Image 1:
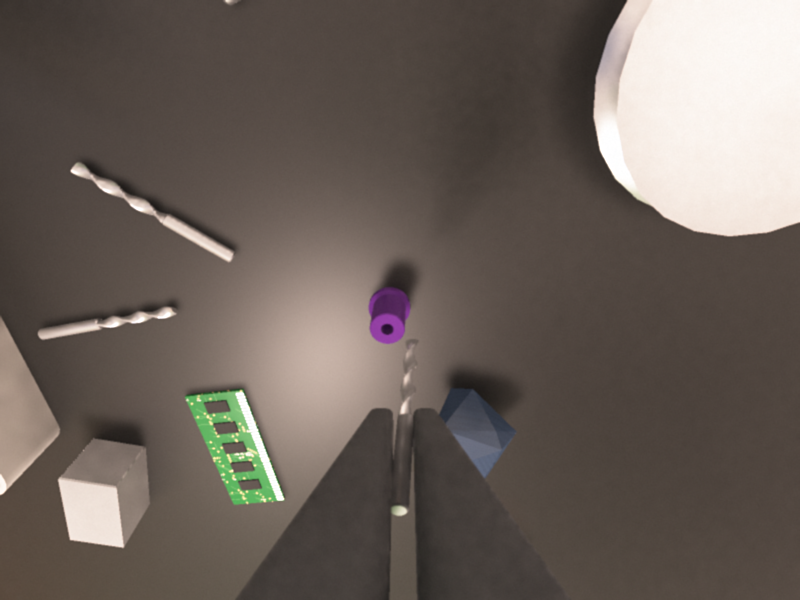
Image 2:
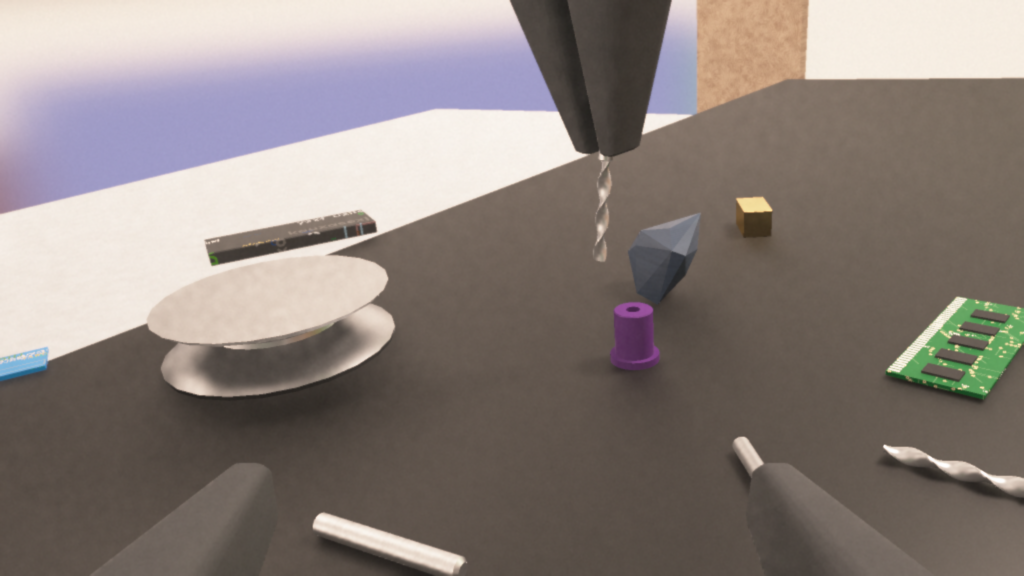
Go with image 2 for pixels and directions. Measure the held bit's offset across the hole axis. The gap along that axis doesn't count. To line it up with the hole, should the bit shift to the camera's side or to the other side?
the camera's side
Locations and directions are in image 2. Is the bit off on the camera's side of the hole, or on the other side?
the other side
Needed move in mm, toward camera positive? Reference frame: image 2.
3.0 mm
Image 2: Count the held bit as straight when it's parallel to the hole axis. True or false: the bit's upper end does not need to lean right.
true
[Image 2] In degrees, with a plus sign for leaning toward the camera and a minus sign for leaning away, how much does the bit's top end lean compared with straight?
-3°
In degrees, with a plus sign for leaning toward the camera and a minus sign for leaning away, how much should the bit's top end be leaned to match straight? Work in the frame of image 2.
+3°
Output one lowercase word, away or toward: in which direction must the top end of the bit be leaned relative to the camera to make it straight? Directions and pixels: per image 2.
toward
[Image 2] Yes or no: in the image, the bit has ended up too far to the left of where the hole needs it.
Yes
